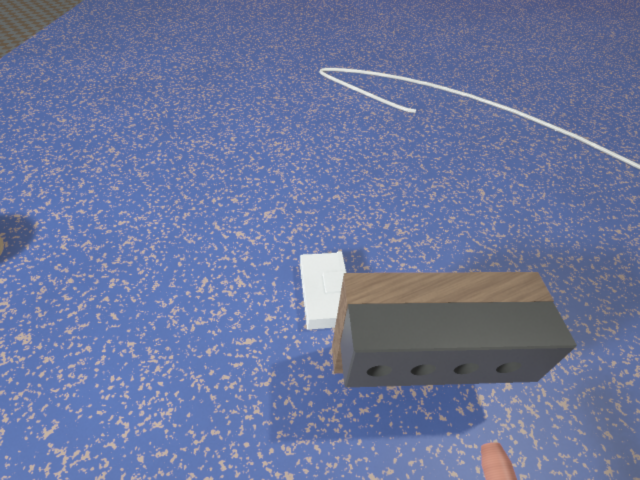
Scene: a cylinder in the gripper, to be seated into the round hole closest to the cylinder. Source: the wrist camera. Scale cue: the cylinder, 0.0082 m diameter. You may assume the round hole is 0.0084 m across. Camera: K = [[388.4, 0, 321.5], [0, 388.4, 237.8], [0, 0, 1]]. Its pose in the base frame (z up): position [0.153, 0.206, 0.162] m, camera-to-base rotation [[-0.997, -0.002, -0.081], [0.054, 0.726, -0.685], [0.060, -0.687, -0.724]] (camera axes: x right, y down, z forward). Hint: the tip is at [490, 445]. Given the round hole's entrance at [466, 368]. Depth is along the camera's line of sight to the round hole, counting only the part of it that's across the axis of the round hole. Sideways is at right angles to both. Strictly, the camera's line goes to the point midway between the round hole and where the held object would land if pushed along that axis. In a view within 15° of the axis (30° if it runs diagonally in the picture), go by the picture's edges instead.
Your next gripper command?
It's lined up and straight, so slide it straight in.
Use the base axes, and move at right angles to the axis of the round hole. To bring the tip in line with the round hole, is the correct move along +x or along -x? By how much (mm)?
0 mm
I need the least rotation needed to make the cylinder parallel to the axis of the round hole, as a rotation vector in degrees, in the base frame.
[0, 0, 1]
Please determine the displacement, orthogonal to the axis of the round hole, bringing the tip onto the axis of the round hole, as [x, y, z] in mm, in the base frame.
[-0.1, 0.0, 0.1]
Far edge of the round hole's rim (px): [467, 373]
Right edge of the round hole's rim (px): [478, 366]
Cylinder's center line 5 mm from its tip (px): [496, 464]
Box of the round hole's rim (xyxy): [453, 363, 479, 374]
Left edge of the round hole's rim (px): [453, 371]
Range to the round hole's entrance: 14.7 cm
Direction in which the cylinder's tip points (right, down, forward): [-0.04, -0.73, 0.68]
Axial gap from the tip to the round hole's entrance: 24 mm
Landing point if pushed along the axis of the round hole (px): [466, 368]
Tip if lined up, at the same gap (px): [490, 445]
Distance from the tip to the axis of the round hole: 0 mm
